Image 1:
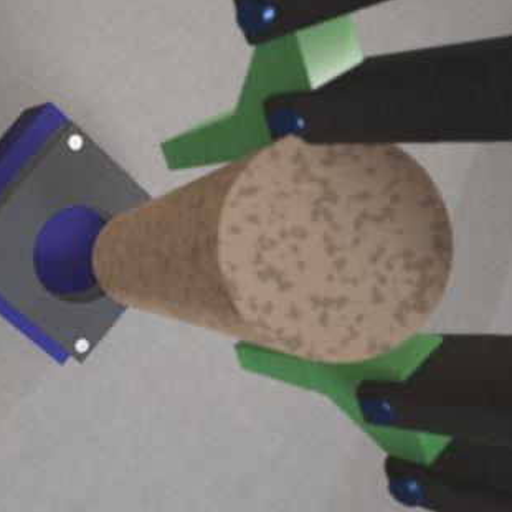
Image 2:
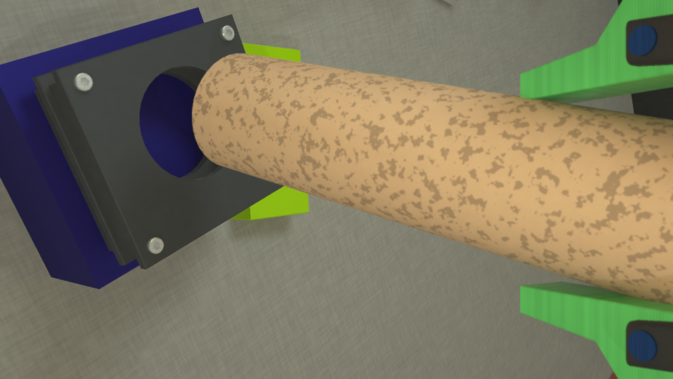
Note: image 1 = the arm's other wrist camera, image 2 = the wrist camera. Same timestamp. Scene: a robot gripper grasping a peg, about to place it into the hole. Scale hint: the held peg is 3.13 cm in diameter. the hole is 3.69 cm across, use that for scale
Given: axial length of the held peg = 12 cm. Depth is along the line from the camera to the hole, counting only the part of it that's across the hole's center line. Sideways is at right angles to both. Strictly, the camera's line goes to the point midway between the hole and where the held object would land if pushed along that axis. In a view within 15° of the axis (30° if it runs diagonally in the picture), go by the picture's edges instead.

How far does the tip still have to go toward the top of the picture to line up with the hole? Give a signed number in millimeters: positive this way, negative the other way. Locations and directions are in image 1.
-6
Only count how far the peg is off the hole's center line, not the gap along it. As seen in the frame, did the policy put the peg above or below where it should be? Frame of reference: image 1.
Above
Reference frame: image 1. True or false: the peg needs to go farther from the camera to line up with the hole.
False
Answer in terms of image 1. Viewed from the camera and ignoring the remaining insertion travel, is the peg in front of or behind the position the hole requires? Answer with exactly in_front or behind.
behind
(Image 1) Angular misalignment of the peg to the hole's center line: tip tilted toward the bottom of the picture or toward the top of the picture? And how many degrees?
Down, 4 deg
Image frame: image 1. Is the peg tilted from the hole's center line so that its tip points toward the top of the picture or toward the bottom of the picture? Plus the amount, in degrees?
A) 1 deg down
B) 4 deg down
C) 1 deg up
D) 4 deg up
B
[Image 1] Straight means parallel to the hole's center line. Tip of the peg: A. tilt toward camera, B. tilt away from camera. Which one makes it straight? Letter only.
A
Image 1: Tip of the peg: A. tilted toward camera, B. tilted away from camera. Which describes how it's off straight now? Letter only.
B
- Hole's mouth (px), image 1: x=81, y=254
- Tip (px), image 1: x=141, y=258
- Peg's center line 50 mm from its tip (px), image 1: x=185, y=255
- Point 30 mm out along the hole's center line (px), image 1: x=111, y=267
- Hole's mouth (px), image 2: x=192, y=123
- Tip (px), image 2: x=238, y=111
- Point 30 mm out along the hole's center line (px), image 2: x=248, y=115
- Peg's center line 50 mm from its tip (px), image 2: x=388, y=147
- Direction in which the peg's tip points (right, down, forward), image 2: [-0.78, -0.24, 0.58]
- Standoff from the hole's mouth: 36 mm
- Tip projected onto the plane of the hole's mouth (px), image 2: x=169, y=122
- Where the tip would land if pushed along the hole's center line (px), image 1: x=100, y=244
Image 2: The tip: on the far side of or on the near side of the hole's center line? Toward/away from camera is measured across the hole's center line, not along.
Near side
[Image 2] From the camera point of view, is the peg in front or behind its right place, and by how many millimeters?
In front, 8 mm
